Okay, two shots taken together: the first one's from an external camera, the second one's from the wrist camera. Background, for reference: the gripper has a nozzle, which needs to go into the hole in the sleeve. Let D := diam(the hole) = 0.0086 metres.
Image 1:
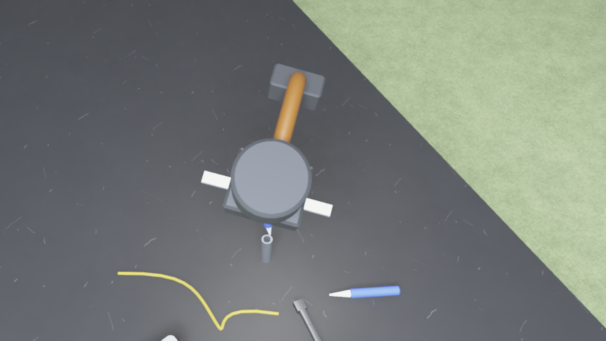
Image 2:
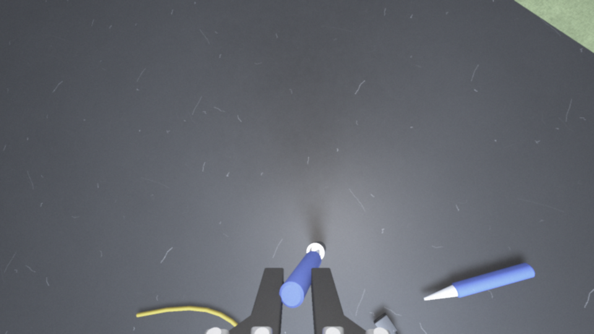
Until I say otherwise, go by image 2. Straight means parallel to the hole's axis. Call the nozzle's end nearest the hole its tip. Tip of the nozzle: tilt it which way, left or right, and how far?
5° to the left
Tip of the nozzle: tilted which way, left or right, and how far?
5° to the right
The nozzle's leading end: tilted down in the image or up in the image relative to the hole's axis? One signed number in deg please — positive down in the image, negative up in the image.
-9
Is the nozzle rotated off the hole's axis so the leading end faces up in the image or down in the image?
up
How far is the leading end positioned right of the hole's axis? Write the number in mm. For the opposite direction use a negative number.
2.6
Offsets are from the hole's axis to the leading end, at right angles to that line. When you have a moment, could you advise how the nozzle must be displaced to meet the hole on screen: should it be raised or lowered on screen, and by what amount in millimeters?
Lowered, 1.8 mm
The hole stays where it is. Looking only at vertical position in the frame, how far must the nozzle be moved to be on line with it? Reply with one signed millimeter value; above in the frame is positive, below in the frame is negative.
-1.8 mm
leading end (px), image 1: x=270, y=234
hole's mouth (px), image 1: x=267, y=239
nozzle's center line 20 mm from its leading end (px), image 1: x=268, y=225
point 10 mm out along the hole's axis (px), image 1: x=267, y=233
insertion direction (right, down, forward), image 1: [-0.07, 0.66, 0.75]
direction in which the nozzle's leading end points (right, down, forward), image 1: [0.04, 0.56, 0.83]
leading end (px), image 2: x=318, y=250
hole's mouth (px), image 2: x=315, y=252
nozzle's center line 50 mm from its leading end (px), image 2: x=303, y=274
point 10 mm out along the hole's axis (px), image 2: x=314, y=253
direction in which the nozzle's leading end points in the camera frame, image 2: [0.21, 0.08, 0.97]
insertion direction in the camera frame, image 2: [0.13, 0.23, 0.96]
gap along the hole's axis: 6.4 mm
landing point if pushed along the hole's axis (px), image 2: x=319, y=249
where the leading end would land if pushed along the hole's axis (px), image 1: x=269, y=238
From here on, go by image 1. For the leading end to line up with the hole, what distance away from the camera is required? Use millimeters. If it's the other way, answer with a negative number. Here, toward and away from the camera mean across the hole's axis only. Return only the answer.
-1.4
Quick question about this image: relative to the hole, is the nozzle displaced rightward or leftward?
It's displaced rightward.
